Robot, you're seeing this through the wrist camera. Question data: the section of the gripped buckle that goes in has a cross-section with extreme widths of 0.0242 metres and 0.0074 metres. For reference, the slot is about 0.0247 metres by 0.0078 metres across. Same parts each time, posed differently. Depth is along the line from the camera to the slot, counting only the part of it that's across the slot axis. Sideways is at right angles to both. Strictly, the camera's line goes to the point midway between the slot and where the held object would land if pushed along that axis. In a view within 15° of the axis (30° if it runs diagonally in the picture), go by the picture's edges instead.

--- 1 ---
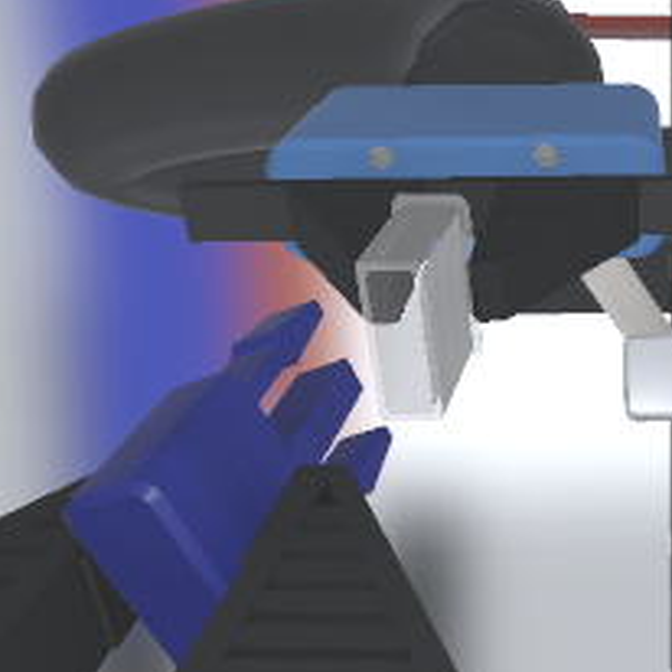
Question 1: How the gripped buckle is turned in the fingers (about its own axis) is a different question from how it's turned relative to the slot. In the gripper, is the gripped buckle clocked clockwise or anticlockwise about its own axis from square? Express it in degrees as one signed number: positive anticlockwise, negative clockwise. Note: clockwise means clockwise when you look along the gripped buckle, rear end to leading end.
19.4
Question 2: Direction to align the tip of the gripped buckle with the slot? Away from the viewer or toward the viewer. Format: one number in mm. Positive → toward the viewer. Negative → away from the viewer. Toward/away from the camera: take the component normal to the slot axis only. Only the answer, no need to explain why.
-5
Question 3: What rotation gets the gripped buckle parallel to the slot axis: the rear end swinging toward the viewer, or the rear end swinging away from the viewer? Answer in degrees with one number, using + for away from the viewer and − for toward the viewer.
0.2
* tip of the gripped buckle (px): (332, 379)

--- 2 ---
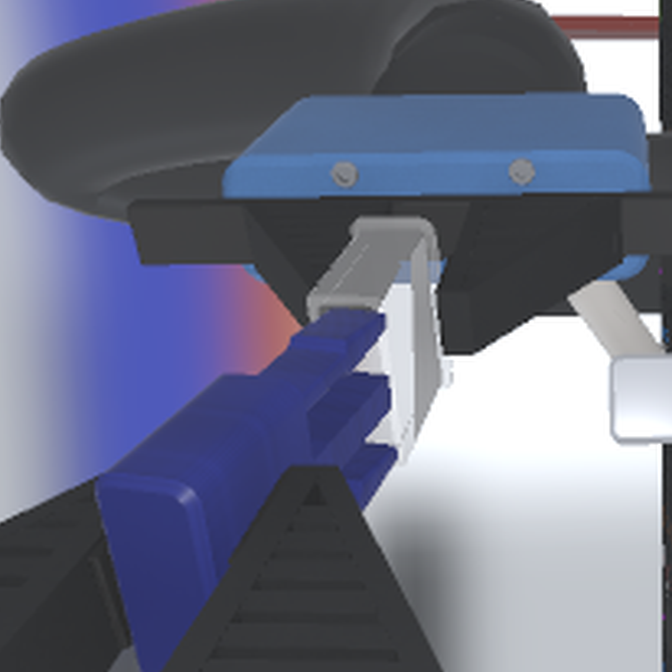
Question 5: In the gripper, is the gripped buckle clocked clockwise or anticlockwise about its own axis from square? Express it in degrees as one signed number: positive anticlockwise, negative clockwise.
-3.2
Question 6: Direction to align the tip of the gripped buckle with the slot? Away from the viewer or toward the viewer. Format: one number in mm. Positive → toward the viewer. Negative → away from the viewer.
-7
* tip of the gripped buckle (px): (365, 386)

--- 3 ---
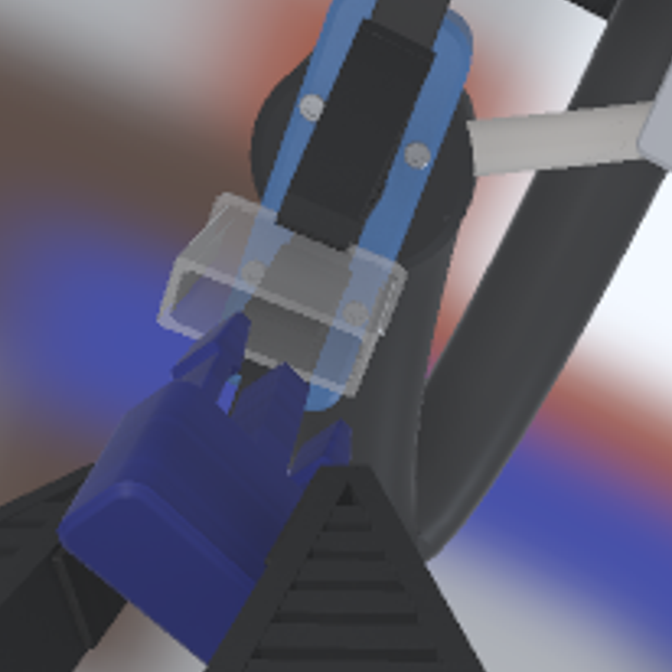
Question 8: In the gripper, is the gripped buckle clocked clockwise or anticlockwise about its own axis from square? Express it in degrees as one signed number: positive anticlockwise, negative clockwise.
31.9
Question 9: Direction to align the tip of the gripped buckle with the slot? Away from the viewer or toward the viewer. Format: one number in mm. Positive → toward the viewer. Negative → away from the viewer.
4
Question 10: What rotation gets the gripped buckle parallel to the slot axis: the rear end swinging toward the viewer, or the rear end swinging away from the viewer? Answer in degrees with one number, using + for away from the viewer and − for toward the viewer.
-0.4
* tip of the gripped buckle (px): (276, 387)

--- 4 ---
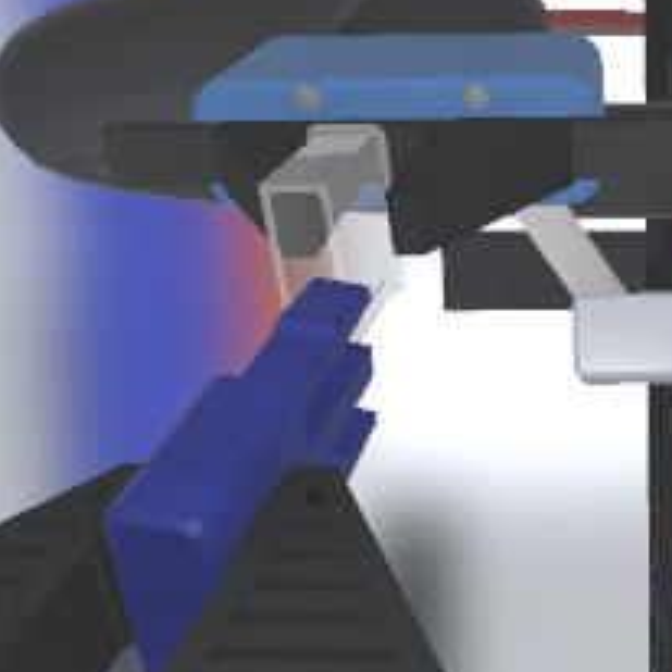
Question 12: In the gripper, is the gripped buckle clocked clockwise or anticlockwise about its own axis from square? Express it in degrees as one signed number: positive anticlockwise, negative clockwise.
-8.1
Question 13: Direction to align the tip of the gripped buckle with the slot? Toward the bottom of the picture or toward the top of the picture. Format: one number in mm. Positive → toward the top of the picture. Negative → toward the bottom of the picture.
0
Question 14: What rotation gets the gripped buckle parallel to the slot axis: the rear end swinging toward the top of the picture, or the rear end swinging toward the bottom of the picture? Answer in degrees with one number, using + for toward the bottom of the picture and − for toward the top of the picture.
-6.8
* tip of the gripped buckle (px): (346, 354)

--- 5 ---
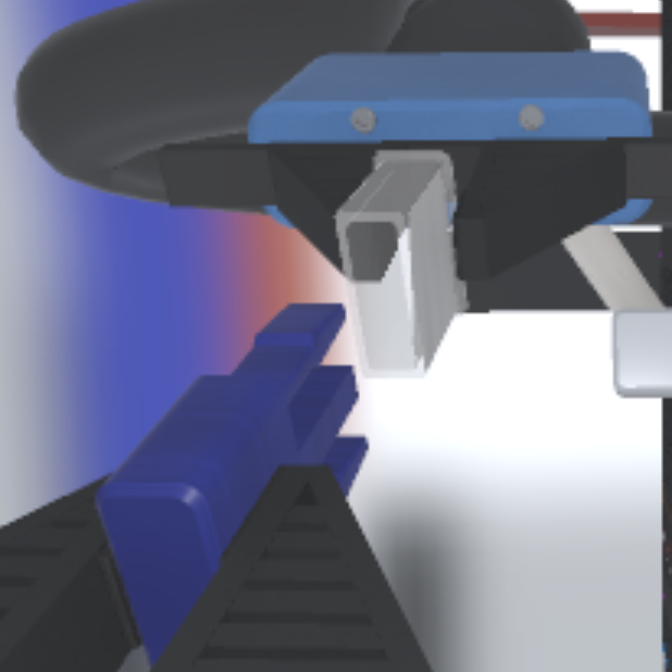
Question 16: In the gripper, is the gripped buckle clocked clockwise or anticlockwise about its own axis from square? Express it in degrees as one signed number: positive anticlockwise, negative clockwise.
0.0
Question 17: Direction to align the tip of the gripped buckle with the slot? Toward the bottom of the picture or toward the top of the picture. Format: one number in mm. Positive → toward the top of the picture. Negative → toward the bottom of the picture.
0
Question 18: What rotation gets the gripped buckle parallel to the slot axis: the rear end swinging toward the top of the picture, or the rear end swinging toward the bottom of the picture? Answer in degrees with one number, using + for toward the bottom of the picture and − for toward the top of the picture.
0.0
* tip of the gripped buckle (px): (329, 379)

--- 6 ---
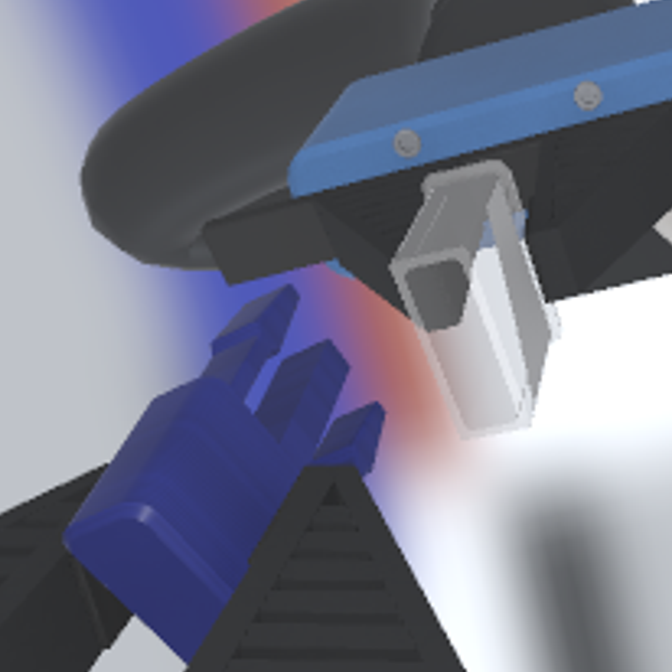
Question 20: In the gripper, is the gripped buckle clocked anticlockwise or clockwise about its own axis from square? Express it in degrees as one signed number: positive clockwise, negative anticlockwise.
-24.6
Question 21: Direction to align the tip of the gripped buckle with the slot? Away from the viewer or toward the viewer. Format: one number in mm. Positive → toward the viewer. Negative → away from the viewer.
10
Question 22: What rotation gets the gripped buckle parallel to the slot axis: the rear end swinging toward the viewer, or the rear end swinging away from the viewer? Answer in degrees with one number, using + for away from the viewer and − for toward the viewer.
-0.8
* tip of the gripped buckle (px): (317, 361)

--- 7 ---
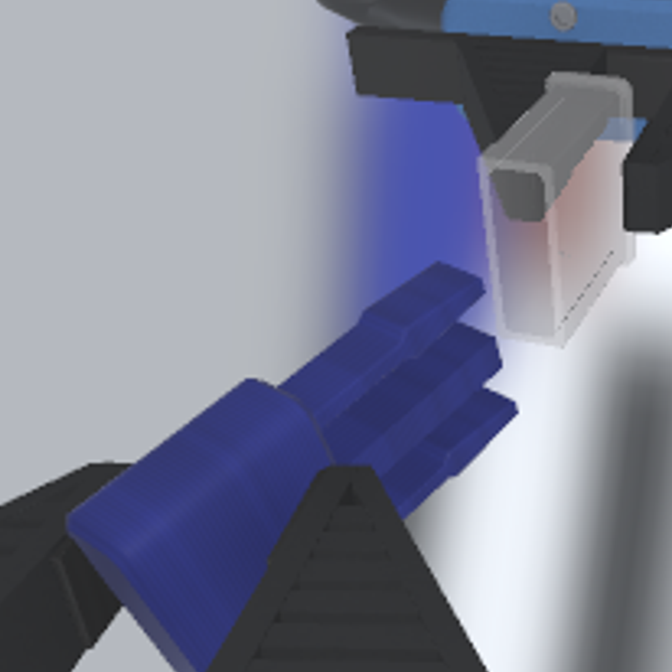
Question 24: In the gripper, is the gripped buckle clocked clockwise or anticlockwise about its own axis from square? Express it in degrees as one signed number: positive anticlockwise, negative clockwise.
5.8
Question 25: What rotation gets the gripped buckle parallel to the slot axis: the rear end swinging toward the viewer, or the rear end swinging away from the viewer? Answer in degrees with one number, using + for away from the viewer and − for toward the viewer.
-20.0
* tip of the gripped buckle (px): (479, 340)
